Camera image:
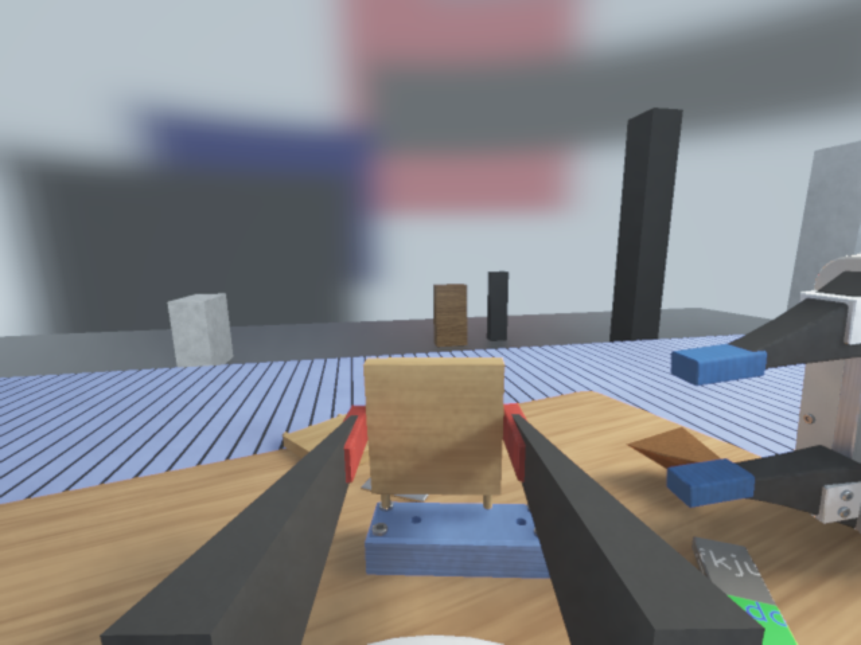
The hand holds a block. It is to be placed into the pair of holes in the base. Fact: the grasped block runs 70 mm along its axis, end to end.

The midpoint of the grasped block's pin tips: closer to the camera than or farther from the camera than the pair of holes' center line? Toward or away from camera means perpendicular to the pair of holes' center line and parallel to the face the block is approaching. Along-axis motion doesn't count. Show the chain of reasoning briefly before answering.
Lower end at (436, 506), pair of holes at (468, 520)
Gap along the axis ≈ 2.4 mm
Pushed straight in, it lands at (436, 511)
Its miss has a component of 8.8 px farther from the camera
Scale that way ≈ 1.42 px/mm
Offset = 8.8 / 1.42 = 6.2 mm
=> farther
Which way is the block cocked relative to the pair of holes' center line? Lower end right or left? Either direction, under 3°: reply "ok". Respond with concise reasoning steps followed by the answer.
Lower end at (436, 506)
50 mm back along its center line: (434, 405)
If it were straight, that would be at (435, 402)
The difference has a component of 0.5 px left
At about 2.36 px/mm, that's 0.5 / 2.36 = 0.2 mm
Its back end leans asin(0.2 / 50) = 0° that way
=> ok
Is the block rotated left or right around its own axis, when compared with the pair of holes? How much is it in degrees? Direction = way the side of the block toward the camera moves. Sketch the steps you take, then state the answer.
Across its lower end, its midline runs from (381, 506) to (492, 507)
Matched to the pair of holes, that would run from (381, 506) to (492, 507)
So it's rolled about 0°
=> 0°
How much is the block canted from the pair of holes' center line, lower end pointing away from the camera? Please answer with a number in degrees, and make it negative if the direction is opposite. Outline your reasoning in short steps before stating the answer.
Lower end at (436, 506)
50 mm back along its center line: (434, 405)
If it were straight, that would be at (435, 402)
The difference has a component of 2.5 px closer to the camera
At about 0.87 px/mm, that's 2.5 / 0.87 = 2.9 mm
Its back end leans asin(2.9 / 50) = 3° that way, so its lower end points farther from the camera
=> 3
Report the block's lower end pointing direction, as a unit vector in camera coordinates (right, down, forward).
[0.02, 0.96, 0.27]
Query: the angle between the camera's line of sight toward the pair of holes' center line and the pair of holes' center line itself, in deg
54°
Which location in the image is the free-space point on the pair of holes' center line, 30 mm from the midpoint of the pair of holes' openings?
(468, 458)
